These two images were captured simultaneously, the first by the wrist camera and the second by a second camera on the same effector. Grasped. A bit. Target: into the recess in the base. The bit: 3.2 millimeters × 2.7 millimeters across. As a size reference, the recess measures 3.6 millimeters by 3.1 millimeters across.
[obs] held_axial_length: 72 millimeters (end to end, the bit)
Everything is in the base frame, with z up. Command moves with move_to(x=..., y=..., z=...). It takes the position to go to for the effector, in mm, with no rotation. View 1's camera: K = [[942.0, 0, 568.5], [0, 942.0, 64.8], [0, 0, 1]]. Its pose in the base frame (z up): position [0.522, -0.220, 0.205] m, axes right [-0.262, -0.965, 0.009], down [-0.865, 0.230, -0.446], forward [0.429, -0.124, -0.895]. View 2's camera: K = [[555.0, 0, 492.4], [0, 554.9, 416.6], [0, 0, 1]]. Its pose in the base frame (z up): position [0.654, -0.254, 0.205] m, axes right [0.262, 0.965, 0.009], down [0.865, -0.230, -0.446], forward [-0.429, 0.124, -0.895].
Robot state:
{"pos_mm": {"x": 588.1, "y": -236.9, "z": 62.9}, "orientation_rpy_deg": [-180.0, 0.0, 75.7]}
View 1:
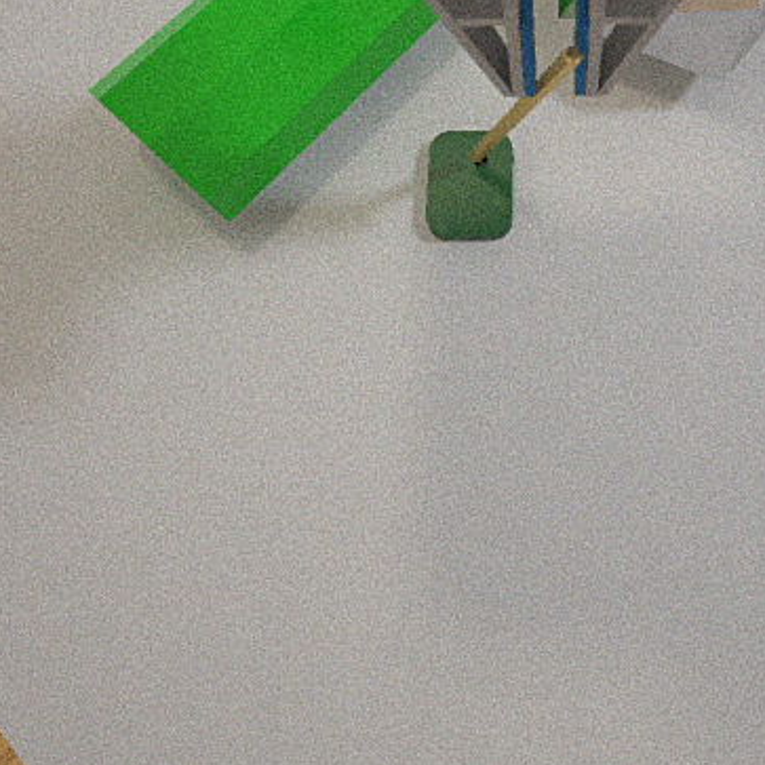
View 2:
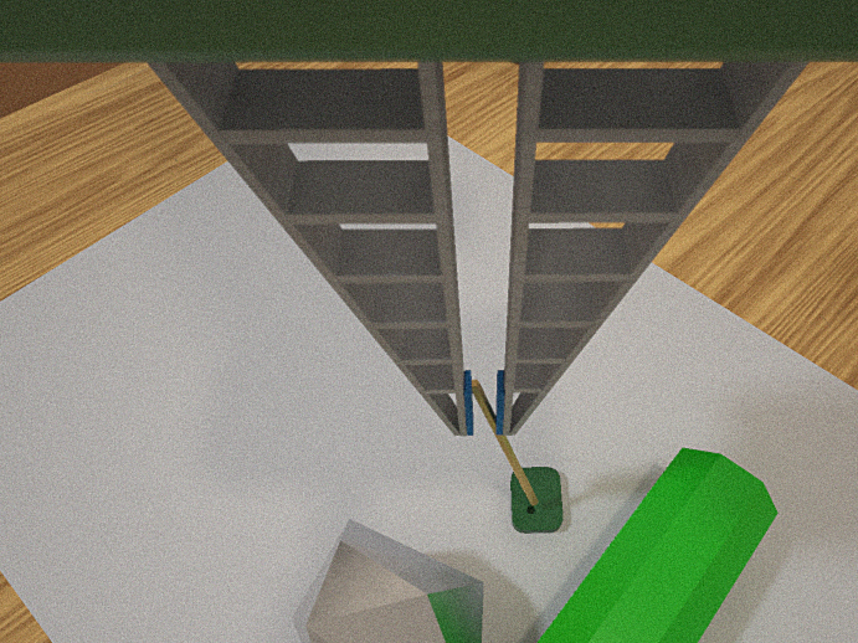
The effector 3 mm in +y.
move_to(x=588.1, y=-233.9, z=62.9)
